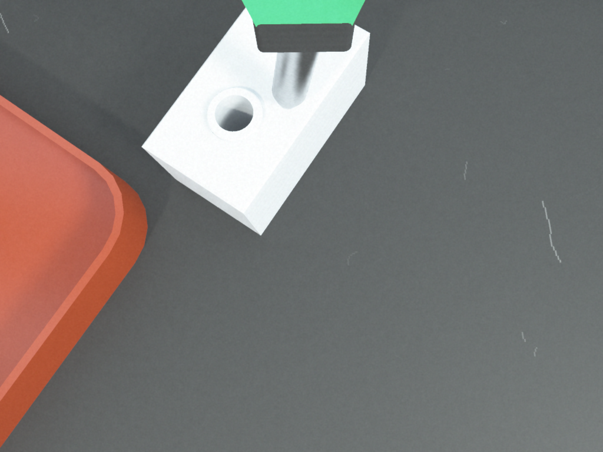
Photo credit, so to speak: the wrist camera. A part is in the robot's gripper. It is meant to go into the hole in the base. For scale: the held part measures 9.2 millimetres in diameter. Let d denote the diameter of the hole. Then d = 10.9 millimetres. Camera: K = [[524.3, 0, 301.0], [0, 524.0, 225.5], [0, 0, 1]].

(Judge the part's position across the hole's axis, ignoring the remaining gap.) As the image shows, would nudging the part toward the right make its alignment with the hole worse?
Yes

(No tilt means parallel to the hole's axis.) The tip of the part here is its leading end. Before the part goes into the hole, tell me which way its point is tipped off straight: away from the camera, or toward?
Away

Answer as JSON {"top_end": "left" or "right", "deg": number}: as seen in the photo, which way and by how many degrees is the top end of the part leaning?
{"top_end": "right", "deg": 10}
